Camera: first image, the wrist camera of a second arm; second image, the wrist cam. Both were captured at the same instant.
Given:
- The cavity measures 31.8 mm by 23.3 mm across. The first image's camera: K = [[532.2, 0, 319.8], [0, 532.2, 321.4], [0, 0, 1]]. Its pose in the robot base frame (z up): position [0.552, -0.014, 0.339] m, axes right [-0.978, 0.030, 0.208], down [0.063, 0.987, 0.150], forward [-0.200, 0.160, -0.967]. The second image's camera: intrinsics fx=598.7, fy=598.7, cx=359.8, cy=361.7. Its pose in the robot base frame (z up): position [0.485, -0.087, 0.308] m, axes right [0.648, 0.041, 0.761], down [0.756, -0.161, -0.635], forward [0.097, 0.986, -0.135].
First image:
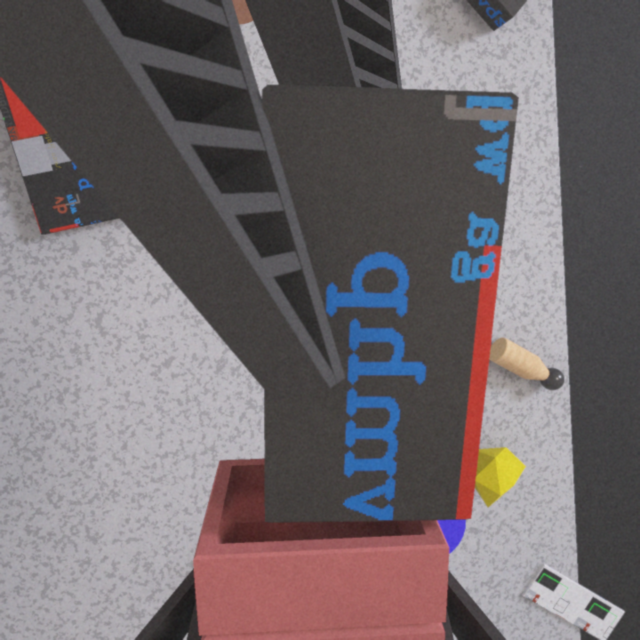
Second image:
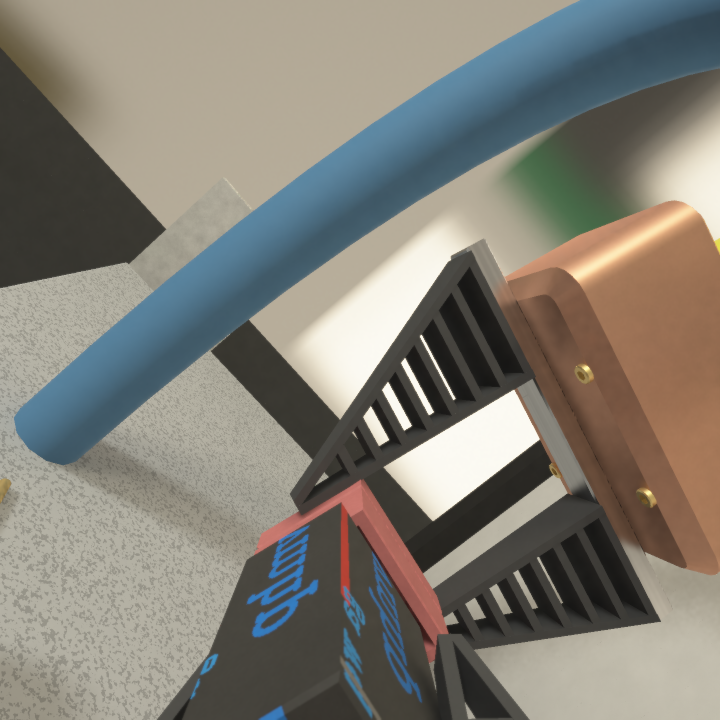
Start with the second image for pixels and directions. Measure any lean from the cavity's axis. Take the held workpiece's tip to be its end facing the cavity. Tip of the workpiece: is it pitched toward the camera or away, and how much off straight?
Away, 2°
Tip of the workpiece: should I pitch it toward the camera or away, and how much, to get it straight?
Toward, 2°
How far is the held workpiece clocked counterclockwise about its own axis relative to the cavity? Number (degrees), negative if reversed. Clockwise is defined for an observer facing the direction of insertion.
0
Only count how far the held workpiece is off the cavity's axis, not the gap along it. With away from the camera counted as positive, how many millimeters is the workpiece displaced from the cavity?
-6.2 mm
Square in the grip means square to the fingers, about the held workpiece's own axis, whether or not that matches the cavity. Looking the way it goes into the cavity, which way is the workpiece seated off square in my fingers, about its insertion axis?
Counterclockwise
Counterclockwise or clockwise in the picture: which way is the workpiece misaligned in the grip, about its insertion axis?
counterclockwise
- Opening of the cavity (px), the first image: (317, 496)
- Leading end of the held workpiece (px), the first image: (359, 482)
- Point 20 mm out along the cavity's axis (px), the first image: (316, 386)
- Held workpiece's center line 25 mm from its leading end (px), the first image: (366, 342)
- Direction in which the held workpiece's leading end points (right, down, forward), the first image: [-0.02, 0.96, 0.27]
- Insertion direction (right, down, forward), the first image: [0.01, 0.97, 0.24]
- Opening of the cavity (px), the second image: (350, 614)
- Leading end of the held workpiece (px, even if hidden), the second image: (334, 592)
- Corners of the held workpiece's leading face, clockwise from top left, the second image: (251, 559), (340, 505), (415, 624), (327, 677)
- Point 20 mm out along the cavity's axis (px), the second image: (351, 672)
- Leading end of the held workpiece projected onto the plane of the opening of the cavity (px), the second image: (334, 586)
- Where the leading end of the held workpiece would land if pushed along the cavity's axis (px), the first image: (359, 495)
